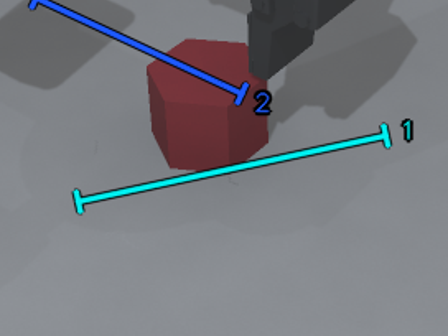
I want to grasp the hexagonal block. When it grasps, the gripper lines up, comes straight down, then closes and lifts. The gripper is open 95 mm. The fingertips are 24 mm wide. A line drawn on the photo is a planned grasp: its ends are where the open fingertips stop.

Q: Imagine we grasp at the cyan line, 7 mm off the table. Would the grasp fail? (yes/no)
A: yes
